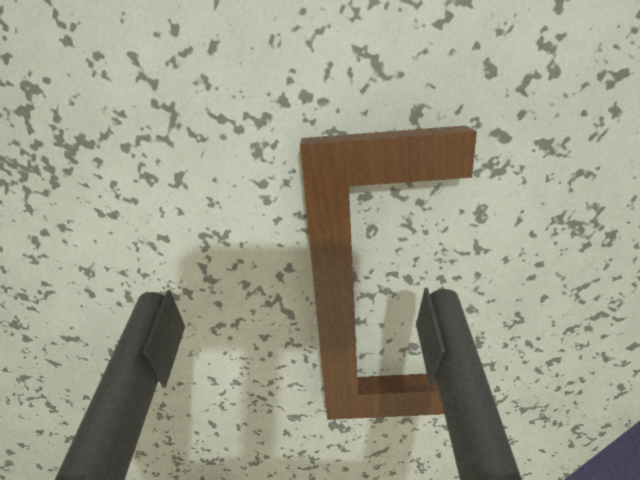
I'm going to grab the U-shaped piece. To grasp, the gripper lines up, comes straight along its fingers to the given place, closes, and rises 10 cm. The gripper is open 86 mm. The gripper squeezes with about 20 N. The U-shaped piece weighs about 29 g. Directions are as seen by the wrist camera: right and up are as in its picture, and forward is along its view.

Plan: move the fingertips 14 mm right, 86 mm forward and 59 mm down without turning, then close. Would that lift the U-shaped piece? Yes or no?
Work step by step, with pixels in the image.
Open fingertips: (257, 383) and (406, 382)
Their height above the table: -12 mm
Way in: a finger hits the U-shaped piece at (415, 415).
Answer: No
